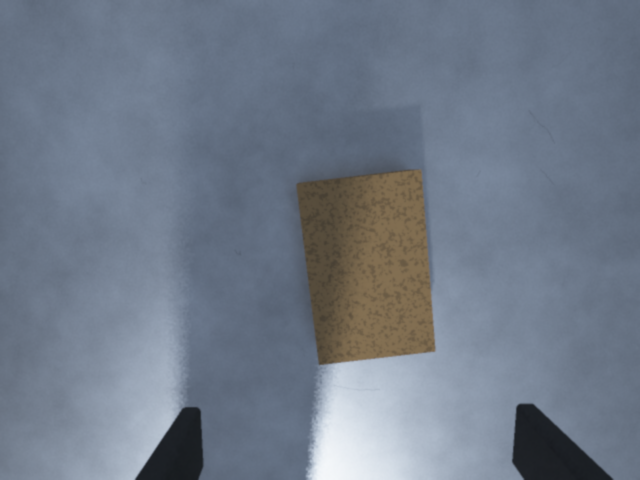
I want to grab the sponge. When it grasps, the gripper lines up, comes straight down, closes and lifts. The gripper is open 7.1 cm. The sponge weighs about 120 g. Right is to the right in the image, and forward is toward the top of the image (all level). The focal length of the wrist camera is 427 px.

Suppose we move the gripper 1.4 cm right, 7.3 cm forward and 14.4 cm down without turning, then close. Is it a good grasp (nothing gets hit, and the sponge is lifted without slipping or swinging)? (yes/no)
no

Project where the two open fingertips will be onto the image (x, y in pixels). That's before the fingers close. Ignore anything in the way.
(292, 144) and (425, 144)

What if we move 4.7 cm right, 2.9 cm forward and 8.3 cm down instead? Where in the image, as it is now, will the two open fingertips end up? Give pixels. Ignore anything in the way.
(366, 246) and (537, 245)

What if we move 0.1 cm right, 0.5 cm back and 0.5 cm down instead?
(212, 443) and (507, 439)

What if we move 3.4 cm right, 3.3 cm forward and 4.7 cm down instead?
(340, 254) and (556, 253)
